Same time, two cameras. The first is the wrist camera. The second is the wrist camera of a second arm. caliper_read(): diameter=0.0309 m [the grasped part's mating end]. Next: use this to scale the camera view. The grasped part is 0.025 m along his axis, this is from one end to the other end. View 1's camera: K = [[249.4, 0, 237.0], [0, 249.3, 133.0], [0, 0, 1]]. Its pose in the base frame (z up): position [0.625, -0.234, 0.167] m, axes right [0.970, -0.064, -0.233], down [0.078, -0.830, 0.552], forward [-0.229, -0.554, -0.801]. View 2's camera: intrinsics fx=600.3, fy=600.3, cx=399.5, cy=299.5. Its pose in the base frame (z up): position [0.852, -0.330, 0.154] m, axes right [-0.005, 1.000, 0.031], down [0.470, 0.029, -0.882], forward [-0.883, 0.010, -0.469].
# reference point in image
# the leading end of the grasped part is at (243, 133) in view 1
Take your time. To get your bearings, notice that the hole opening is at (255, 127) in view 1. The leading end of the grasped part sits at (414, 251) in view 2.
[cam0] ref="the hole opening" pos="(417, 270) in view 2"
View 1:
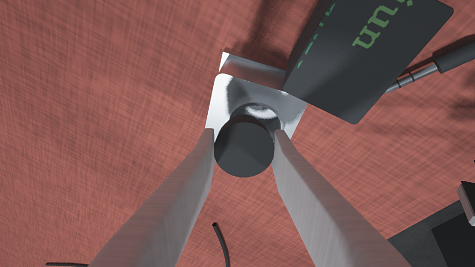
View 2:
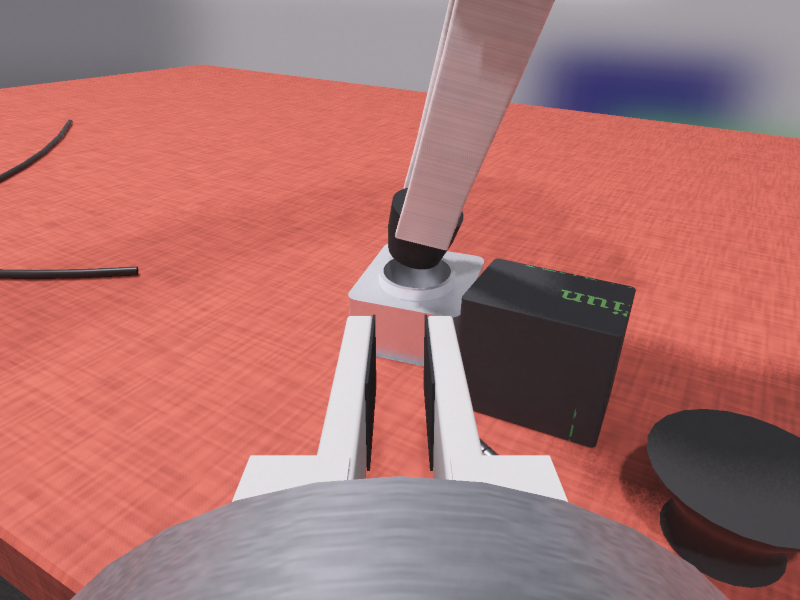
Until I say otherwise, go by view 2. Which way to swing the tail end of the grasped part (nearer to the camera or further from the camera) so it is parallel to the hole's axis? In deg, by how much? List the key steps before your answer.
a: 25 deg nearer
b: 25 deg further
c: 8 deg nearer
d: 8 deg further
If it were straight, the grasped part would be seen about 62° from end-on
It's seen about 54° from end-on
Its tail end leans 62 - 54 = 8° nearer to the camera, so its leading end points further from the camera
Answer: d
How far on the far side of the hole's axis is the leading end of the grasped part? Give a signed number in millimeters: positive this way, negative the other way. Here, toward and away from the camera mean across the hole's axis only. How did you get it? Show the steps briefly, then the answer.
View 2: leading end at (414, 251), hole at (417, 270)
View 1: leading end at (243, 133), hole at (255, 127)
Let g be the gap along the axis, d the offset away from view 2's camera, and s the offset to the right in view 2
s ≈ -1.4 mm
In view 2 it looks 8.6 mm out along the axis: 0.87 g + 0.5 d = 8.6
In view 1 it looks -7.2 mm across the axis (right is positive): -0.99 d - 0.13 s = -7.2
Solving: g = 5.6 mm, d = 7.5 mm
Answer: 7.5
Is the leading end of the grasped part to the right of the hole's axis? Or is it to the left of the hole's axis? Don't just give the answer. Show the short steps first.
Leading end at (414, 251), hole at (417, 270)
Gap along the axis ≈ 5.7 mm
Pushed straight in, it lands at (414, 262)
Its miss has a component of 2.9 px to the left
Scale that way ≈ 2.13 px/mm
Offset = 2.9 / 2.13 = 1.4 mm
Answer: left
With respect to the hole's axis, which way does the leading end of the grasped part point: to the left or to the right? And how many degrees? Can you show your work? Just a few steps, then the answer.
Leading end at (414, 251)
10 mm back along its center line: (419, 234)
If it were straight, that would be at (414, 232)
The difference has a component of 5.0 px to the right
At about 2.18 px/mm, that's 5.0 / 2.18 = 2.3 mm
Its tail end leans asin(2.3 / 10) = 13° that way, so its leading end points to the left
Answer: left, 13 deg
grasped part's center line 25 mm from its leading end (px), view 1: (244, 151)
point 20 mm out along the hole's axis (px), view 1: (252, 146)
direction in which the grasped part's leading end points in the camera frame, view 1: [0.01, -0.38, 0.93]
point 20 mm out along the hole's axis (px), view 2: (417, 231)
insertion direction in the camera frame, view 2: [0.00, 0.84, 0.54]
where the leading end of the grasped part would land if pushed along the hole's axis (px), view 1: (244, 128)
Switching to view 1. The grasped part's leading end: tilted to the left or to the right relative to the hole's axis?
left
